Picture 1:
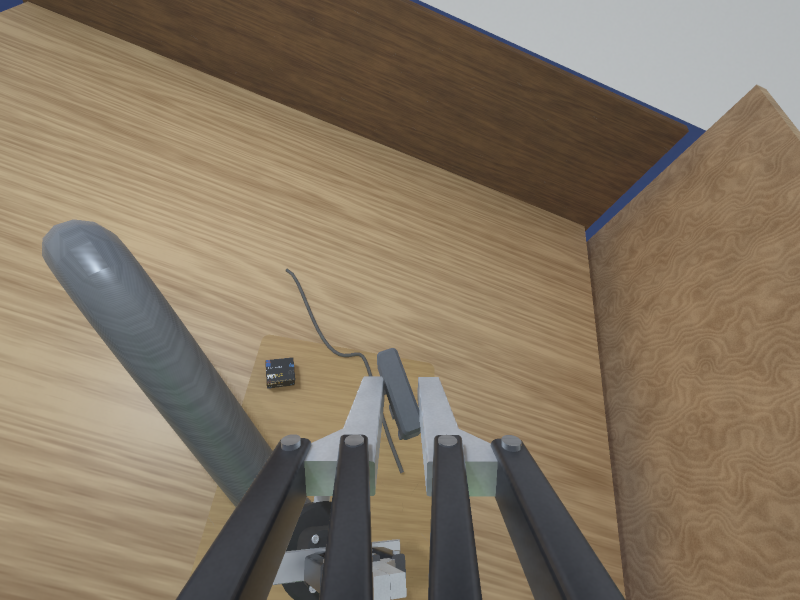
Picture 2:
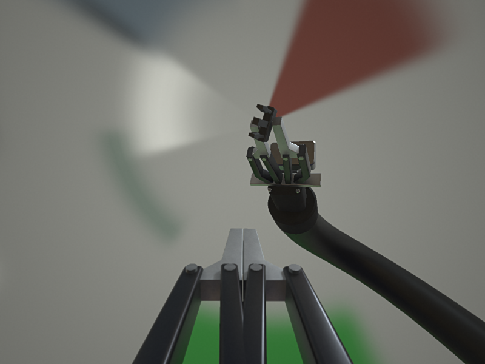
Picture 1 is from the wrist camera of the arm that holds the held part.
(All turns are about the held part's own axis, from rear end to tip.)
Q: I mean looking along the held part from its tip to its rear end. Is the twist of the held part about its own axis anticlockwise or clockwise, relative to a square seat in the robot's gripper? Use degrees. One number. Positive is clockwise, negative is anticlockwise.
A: 20
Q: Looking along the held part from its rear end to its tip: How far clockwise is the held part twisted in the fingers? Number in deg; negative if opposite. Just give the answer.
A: -20
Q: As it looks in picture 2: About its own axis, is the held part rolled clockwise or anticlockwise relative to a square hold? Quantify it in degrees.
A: Clockwise, 20°
